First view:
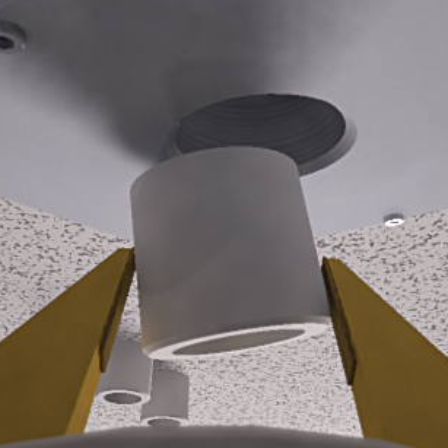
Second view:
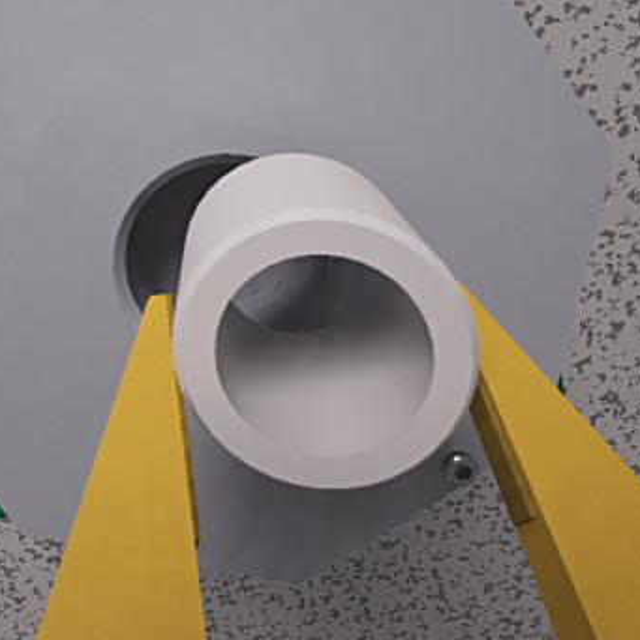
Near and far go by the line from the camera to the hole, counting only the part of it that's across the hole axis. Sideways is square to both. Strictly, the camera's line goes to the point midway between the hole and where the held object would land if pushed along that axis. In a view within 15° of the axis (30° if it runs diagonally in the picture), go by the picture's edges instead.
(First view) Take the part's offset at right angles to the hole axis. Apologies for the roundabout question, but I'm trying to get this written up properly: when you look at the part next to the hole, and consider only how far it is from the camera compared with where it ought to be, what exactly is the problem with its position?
It's too far from the camera

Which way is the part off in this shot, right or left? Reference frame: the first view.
It's off to the left.

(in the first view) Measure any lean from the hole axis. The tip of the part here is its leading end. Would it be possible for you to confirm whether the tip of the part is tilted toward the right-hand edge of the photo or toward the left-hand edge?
It is tilted toward the left-hand edge.

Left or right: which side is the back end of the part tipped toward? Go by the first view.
Right
